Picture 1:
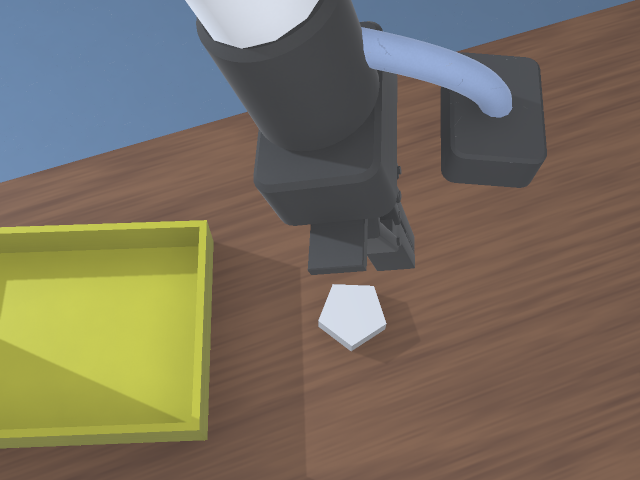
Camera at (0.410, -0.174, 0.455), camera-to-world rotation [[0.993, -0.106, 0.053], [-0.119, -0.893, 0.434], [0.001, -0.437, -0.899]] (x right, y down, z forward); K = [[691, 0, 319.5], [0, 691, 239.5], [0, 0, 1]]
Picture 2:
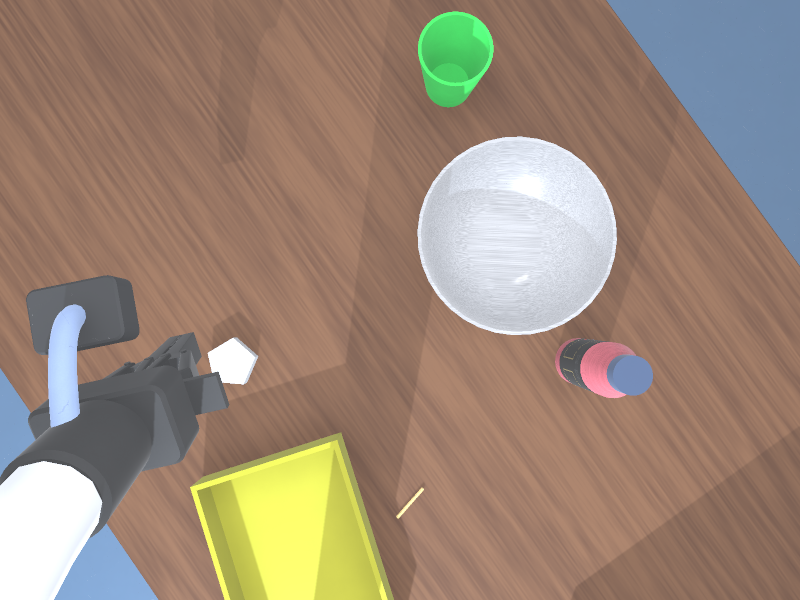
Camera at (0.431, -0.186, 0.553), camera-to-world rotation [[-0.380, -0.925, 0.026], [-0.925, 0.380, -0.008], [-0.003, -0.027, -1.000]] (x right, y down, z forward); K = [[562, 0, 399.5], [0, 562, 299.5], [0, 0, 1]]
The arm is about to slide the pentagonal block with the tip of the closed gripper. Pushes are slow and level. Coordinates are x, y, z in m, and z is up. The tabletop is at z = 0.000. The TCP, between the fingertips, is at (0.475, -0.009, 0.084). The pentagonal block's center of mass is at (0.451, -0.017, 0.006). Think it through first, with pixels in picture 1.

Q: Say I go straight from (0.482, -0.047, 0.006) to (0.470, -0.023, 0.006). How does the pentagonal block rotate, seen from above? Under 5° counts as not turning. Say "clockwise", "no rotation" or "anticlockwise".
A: Center of mass: (352, 314)
Path: (403, 351) to (379, 320)
Looking along the push, its line passes 0.014 m right of the center of mass.
Pushing on the right turns it counterclockwise.
Answer: anticlockwise
